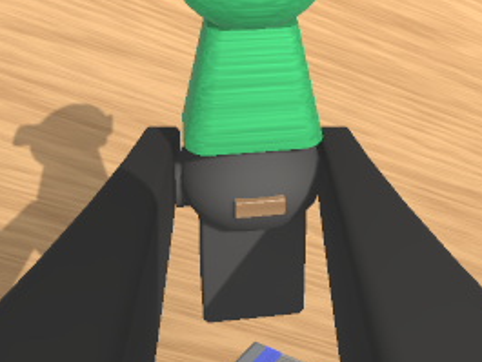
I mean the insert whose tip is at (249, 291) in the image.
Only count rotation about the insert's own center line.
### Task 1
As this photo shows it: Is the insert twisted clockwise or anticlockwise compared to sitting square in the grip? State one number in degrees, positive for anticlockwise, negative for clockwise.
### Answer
7
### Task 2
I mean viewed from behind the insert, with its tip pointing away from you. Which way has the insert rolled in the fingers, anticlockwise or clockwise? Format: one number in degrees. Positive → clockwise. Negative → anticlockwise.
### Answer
-7
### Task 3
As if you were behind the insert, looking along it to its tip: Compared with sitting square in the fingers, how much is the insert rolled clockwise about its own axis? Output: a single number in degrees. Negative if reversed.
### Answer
-7
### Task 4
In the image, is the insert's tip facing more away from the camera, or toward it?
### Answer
away
